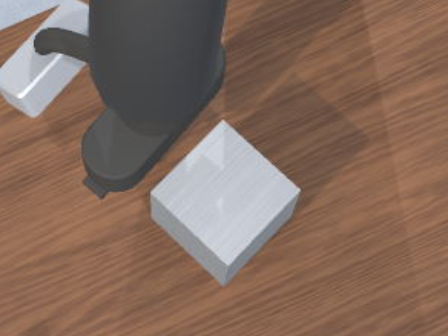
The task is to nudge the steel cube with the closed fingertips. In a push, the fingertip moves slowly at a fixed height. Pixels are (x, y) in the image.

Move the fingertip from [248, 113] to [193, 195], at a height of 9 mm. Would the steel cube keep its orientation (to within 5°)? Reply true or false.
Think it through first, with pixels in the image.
In the image, it goes mostly down.
The center of mass is at [223, 204]. Projected to the push's height, it's at [222, 213].
The push's line passes left of the center of mass.
Pushing down, left of the center of mass, turns it counterclockwise.
Answer: false
